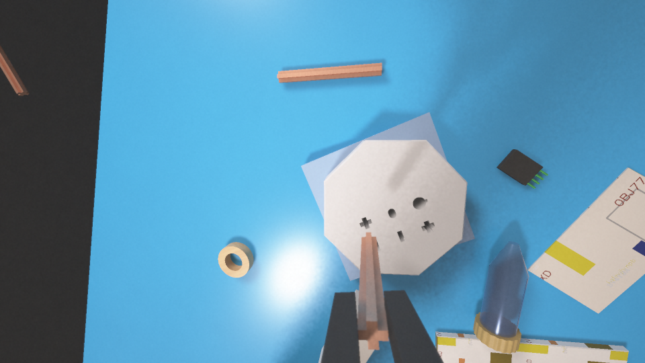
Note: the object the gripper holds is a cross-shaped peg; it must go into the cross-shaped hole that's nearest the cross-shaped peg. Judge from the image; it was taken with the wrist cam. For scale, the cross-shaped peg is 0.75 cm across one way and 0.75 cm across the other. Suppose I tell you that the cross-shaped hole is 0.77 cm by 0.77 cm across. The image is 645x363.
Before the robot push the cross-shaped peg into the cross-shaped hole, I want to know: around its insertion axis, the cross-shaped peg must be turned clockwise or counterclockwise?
Counterclockwise
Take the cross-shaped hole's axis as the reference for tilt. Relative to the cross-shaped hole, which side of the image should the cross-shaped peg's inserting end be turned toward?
Left
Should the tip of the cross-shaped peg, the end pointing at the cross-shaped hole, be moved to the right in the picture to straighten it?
No
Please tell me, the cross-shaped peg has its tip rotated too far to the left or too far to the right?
Too far to the right.
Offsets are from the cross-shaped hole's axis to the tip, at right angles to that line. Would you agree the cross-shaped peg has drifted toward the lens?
Yes
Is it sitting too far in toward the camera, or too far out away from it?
Too far in toward the camera
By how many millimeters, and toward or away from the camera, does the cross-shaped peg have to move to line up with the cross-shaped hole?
1 mm away from the camera.
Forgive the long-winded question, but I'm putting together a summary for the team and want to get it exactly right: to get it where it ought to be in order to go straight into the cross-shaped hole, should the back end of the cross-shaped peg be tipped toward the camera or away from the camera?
Away
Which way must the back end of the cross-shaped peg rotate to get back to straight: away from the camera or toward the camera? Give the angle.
Away from the camera, 3.7°
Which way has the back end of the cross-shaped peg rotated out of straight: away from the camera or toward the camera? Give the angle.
Toward the camera, 3.7°
